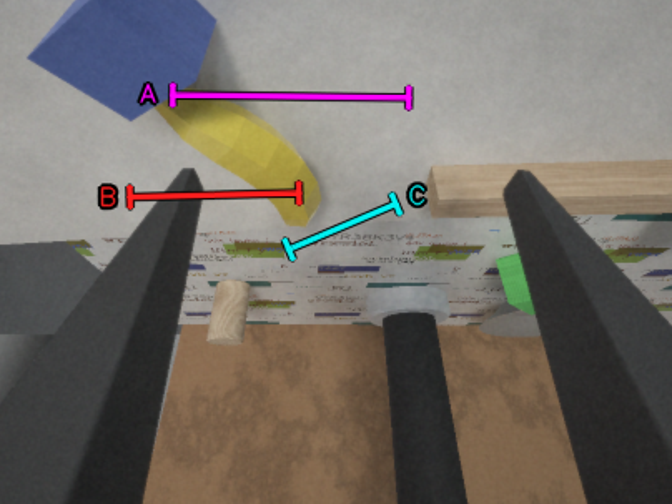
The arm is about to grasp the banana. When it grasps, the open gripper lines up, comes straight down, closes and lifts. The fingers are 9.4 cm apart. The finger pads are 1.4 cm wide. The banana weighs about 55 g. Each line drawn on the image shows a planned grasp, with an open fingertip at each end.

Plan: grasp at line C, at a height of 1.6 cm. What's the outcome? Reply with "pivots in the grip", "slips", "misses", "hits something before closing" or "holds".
misses
